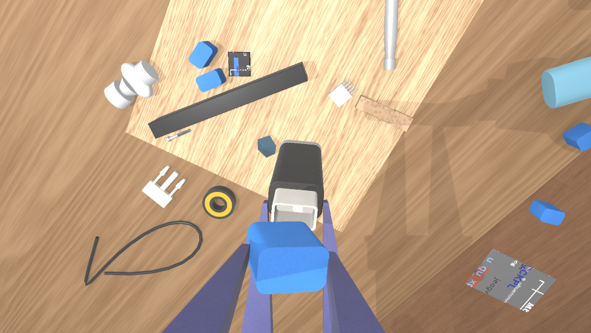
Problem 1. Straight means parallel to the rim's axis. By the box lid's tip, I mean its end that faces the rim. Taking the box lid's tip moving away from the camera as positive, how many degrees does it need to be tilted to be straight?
-9.1°
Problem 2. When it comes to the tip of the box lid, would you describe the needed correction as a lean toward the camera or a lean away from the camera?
Toward
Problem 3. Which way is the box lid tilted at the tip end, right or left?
Left
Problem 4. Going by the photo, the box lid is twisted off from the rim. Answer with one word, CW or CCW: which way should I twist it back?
CCW
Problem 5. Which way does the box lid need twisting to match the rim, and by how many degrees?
Counterclockwise, 1.8°
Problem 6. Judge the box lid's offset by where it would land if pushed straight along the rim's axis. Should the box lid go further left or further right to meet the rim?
right
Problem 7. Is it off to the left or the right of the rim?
left
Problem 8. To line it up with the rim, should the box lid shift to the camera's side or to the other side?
the camera's side
